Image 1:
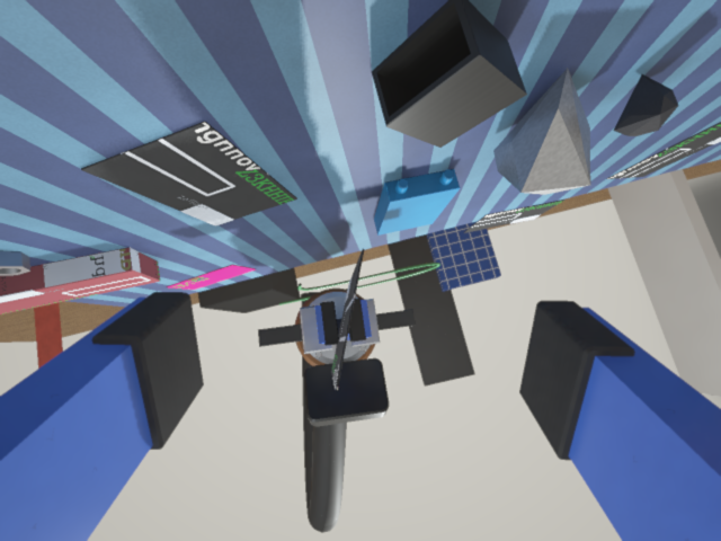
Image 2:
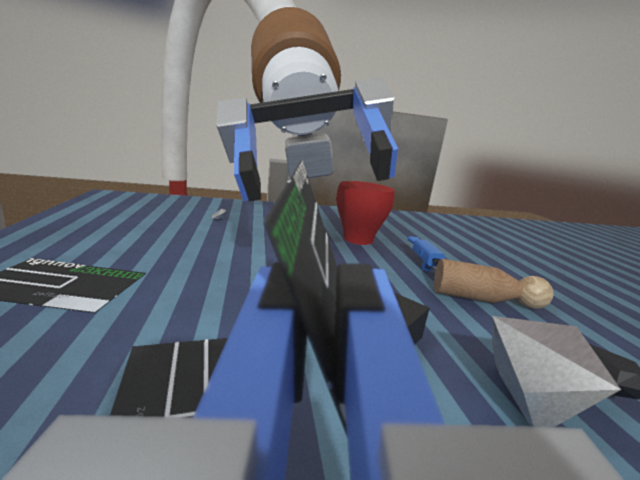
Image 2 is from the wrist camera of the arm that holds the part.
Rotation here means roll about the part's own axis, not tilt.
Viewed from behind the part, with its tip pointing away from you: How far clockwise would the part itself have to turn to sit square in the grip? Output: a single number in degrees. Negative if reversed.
19

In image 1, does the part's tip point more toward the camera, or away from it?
Toward
